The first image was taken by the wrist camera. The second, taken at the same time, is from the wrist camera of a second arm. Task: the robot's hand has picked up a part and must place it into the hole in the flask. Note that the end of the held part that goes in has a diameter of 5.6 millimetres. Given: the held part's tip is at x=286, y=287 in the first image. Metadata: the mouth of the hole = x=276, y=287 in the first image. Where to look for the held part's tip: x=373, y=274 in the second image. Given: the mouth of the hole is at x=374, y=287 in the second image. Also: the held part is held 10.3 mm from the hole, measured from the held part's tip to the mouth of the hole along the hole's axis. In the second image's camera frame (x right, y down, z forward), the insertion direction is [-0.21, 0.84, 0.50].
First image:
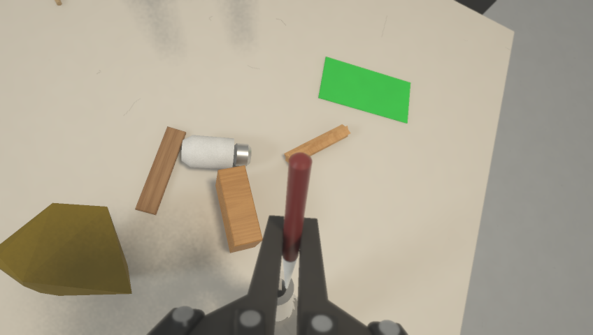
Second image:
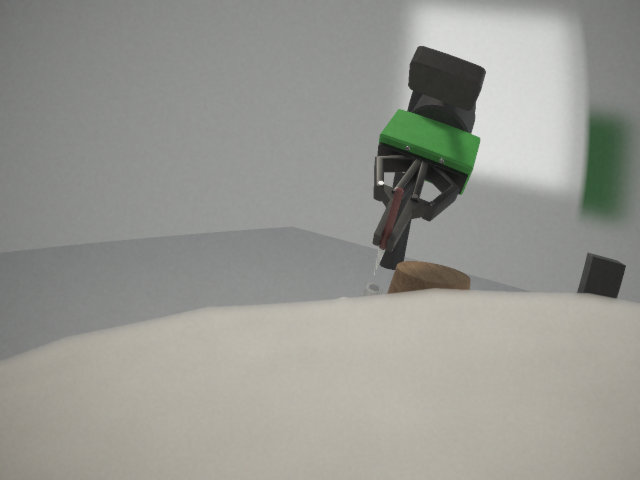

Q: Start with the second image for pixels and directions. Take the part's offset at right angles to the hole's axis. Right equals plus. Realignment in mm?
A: 4 mm
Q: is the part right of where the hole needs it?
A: no
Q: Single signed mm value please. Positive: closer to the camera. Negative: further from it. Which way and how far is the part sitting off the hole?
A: -3
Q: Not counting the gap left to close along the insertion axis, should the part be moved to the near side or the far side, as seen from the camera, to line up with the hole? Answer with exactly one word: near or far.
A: near
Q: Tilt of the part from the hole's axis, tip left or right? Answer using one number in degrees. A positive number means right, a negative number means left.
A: +2
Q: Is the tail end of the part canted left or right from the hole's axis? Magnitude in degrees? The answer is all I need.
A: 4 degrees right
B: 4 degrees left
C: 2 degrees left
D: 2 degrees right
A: C
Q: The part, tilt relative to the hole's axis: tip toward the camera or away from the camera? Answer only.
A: away
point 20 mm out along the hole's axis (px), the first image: x=276, y=271
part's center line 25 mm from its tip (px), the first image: x=289, y=259
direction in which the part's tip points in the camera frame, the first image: [-0.06, 0.64, 0.76]
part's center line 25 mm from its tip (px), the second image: x=381, y=250
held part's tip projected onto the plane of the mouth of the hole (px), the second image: x=370, y=283
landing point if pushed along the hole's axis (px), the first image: x=286, y=294
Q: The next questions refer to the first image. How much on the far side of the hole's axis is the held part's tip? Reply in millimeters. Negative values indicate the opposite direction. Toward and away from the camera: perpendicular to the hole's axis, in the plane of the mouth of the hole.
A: -3
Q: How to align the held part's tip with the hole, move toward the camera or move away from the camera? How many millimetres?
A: 3 mm away
